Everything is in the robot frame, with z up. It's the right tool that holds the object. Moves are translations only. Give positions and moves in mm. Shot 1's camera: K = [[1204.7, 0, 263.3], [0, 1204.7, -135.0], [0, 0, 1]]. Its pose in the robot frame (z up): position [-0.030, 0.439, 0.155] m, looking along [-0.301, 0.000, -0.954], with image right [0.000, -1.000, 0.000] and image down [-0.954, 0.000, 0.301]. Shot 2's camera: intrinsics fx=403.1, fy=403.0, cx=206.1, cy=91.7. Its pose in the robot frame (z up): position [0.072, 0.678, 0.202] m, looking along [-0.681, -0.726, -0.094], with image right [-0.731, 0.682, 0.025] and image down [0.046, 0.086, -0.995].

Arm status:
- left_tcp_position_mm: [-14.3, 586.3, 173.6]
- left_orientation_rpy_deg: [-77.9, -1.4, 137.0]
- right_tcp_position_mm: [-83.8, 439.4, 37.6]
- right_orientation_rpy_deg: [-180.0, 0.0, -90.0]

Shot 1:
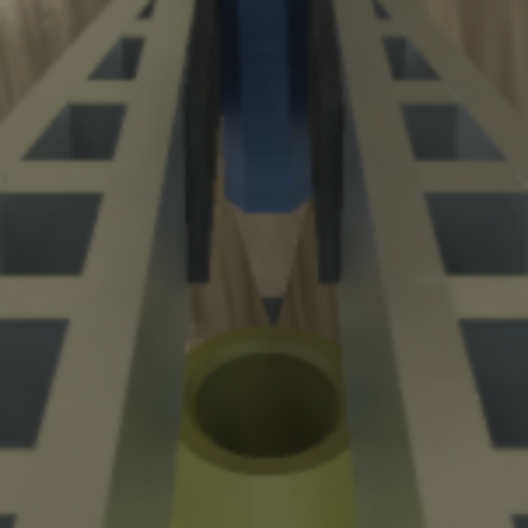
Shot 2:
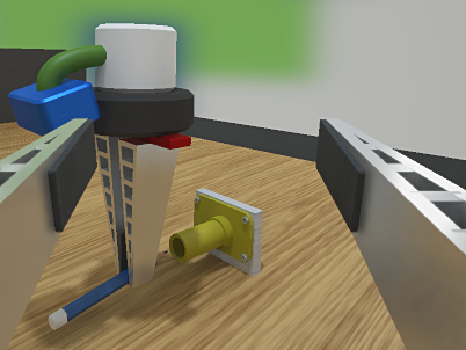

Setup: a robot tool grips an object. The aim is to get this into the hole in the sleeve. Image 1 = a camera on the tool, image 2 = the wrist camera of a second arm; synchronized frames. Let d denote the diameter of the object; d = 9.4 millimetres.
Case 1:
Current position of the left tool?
[-14.3, 586.3, 173.6]

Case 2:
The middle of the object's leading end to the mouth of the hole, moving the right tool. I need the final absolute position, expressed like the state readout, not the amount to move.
[-93.5, 440.1, 37.2]

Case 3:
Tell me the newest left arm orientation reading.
[-77.9, -1.4, 137.0]

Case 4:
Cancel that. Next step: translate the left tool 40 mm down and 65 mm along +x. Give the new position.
[50.7, 586.3, 133.6]
